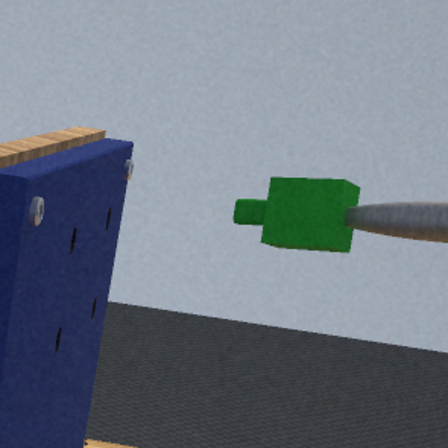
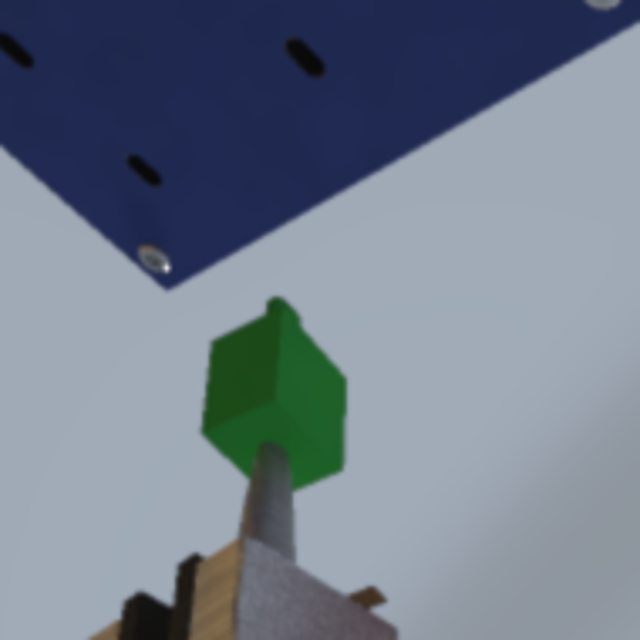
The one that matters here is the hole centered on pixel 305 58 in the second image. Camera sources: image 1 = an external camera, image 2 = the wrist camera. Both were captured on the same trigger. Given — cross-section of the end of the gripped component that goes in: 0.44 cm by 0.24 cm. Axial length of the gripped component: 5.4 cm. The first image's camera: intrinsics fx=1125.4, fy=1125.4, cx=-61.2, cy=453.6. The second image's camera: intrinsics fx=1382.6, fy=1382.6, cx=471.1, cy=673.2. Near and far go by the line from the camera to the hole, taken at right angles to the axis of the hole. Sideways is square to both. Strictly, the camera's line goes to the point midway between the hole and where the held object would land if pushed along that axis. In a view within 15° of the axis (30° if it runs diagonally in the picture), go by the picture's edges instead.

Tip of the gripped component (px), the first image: (236, 211)
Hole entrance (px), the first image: (73, 241)
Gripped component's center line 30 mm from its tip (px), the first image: (413, 220)
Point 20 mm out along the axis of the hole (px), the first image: (179, 259)
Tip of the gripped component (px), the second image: (283, 311)
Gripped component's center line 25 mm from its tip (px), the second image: (270, 498)
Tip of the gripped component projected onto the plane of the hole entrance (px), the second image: (377, 123)
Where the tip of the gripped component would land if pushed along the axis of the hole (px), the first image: (80, 186)
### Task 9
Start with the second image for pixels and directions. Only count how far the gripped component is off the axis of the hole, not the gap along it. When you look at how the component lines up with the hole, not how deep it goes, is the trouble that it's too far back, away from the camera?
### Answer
Yes
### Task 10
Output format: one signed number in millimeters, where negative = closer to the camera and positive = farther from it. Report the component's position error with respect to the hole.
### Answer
2.5
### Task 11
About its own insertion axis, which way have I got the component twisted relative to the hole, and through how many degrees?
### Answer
Clockwise, through 12 degrees.
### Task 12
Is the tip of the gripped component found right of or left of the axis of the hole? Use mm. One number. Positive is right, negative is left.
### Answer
+9.9
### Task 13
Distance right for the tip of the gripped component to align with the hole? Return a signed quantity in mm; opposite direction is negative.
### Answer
-9.9
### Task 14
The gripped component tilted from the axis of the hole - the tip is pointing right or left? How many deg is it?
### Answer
Left, 14°
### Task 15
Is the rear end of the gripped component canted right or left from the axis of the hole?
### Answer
Right
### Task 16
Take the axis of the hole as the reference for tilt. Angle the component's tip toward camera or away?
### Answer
toward
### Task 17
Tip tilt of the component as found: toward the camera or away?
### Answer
As found, the tip is tilted 15° away from the camera.
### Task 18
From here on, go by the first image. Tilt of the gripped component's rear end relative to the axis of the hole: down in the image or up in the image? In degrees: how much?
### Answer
Up, 5°
